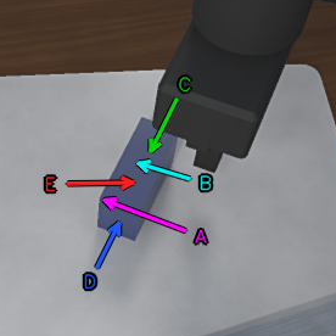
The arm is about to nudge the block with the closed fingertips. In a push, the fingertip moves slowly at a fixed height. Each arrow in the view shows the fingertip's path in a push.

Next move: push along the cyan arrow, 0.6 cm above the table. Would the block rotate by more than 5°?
Yes
